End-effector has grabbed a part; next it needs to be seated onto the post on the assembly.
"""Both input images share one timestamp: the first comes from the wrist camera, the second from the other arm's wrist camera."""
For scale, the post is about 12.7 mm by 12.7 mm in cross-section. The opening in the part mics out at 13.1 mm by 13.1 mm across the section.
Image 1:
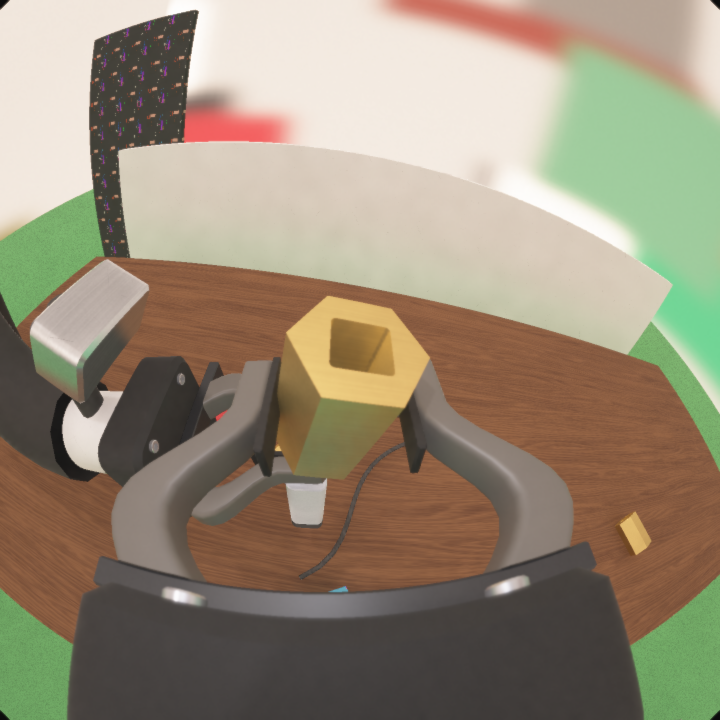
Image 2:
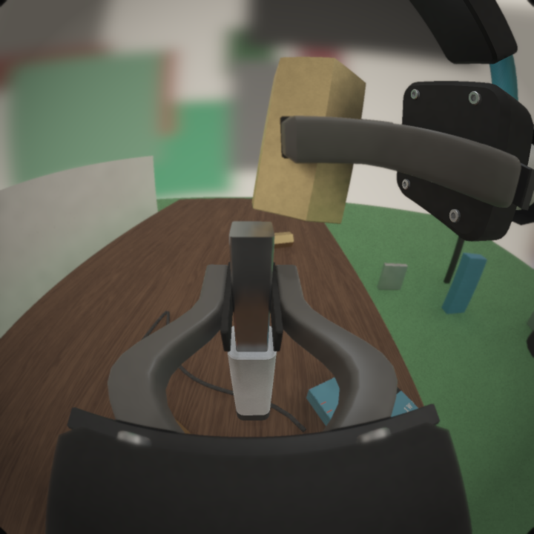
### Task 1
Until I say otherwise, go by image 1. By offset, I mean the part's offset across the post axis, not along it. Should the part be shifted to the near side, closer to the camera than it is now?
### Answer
No
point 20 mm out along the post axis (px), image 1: (307, 372)
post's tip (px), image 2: (251, 228)
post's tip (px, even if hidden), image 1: (306, 411)
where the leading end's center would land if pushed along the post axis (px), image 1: (319, 444)
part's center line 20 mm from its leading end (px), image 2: (305, 150)
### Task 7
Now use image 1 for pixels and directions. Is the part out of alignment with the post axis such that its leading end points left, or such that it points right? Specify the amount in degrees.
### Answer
8 degrees left
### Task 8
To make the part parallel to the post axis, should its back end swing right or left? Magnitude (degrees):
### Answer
8 degrees left
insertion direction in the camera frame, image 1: [-0.14, 0.72, 0.68]
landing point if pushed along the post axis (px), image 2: (292, 223)
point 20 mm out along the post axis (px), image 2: (253, 160)
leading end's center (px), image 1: (320, 438)
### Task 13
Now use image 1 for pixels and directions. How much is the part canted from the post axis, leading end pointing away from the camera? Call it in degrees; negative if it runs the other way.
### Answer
8
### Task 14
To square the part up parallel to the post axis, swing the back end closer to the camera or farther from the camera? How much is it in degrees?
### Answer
8 degrees farther
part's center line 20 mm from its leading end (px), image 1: (333, 408)
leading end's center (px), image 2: (293, 212)
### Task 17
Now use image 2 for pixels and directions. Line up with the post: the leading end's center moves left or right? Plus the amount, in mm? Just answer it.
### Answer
12.5 mm left
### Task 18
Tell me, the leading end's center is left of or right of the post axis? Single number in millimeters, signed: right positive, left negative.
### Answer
12.5
